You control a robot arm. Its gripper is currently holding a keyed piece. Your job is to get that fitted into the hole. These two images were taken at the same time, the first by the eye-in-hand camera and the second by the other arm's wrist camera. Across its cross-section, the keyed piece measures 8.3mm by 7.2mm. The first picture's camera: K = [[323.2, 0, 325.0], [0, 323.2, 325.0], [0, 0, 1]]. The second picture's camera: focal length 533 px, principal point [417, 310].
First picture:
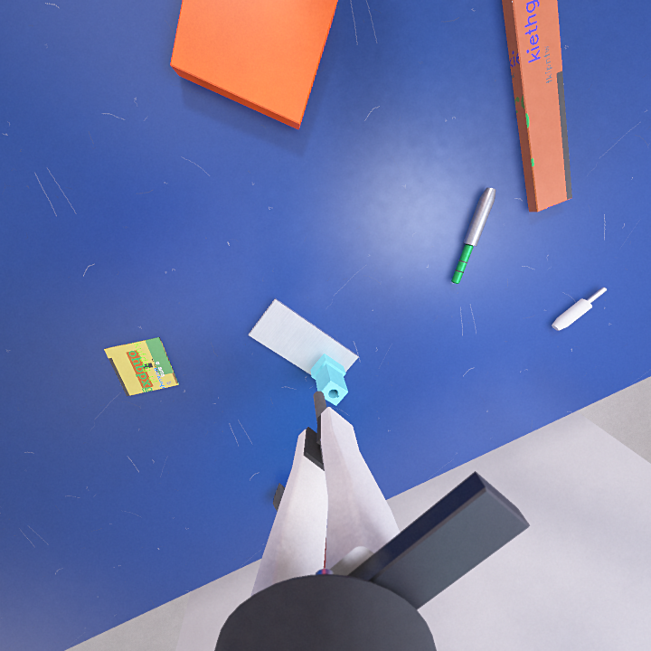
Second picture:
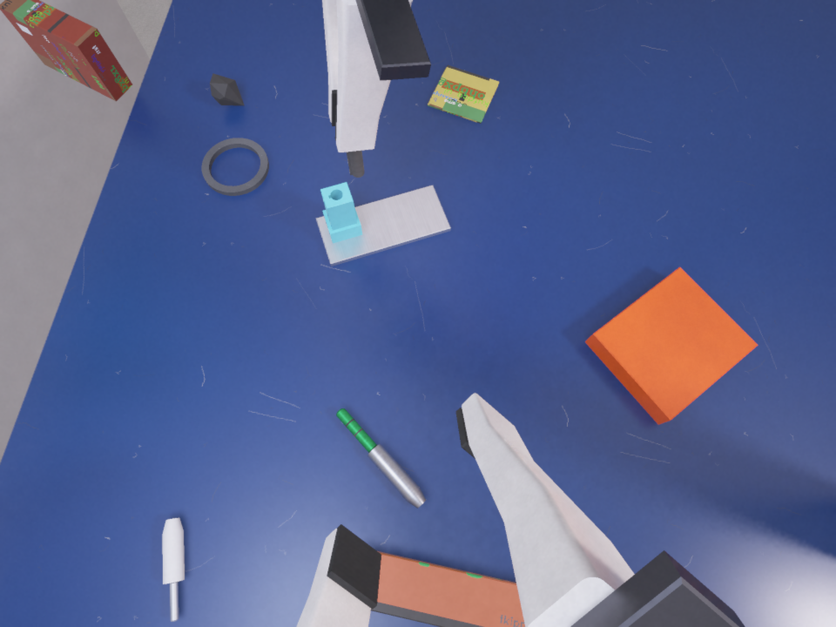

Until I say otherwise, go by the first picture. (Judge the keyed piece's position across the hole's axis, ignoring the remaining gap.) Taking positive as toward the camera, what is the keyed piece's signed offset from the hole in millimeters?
+10.8 mm
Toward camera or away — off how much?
10.8 mm toward the camera.
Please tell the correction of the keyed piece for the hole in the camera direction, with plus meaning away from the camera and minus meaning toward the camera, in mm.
+10.8 mm
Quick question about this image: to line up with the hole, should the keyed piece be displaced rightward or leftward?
It should be displaced rightward.
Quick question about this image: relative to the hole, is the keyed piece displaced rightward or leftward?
It's displaced leftward.
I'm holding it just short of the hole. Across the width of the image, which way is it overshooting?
To the left.
